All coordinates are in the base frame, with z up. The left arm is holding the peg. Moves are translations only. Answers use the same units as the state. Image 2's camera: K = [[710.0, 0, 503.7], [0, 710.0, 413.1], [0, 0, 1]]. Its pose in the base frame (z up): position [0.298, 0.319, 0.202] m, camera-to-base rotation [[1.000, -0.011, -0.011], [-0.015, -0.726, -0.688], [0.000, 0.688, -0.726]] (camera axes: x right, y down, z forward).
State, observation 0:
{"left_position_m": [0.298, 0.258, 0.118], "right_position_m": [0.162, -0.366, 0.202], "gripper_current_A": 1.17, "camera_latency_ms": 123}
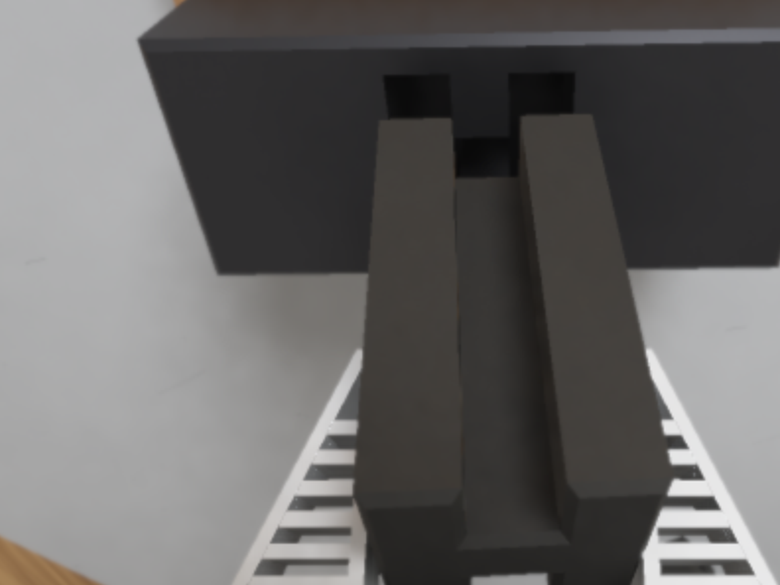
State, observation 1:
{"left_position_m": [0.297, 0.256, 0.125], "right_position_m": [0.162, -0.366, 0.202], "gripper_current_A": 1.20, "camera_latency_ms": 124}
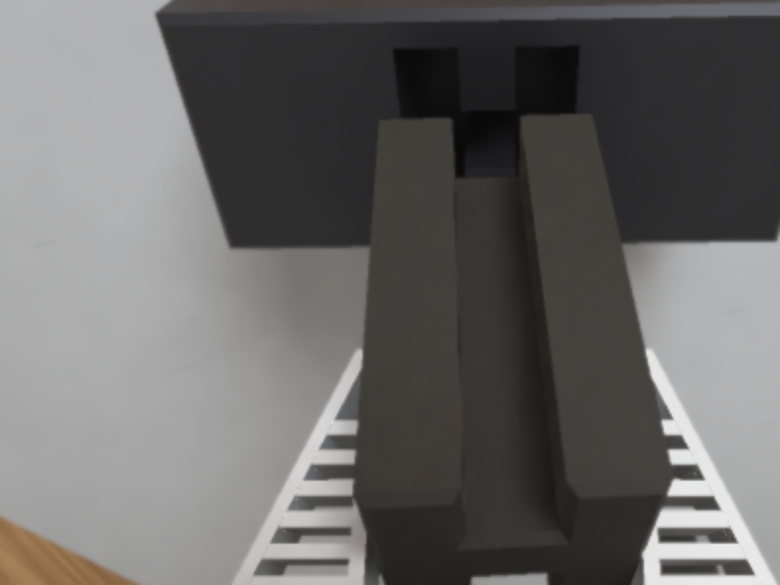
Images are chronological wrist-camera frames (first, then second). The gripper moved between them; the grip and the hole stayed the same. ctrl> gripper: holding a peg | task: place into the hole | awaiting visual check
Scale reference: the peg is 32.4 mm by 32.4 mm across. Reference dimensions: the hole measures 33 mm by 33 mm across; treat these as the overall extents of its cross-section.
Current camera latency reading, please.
124 ms

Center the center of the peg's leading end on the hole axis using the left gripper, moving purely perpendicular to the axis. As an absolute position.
[0.297, 0.258, 0.125]
